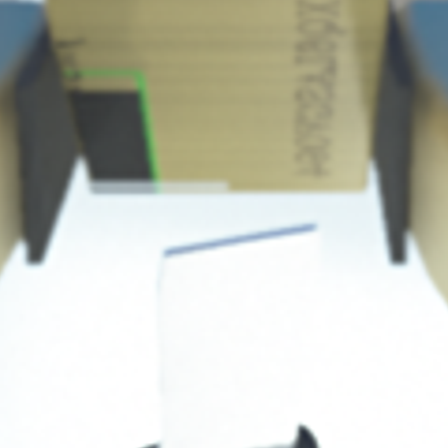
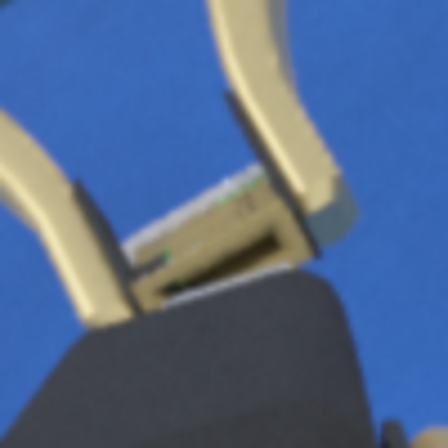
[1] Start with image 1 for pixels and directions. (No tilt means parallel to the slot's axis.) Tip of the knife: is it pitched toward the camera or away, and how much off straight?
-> Away, 3°

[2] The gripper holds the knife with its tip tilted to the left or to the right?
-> The tip is tilted to the right.

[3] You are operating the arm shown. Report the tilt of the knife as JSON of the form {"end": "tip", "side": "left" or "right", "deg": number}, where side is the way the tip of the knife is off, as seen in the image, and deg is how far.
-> {"end": "tip", "side": "right", "deg": 3}

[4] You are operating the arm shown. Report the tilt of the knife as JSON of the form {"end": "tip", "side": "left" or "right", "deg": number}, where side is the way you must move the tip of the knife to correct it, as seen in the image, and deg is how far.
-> {"end": "tip", "side": "left", "deg": 3}
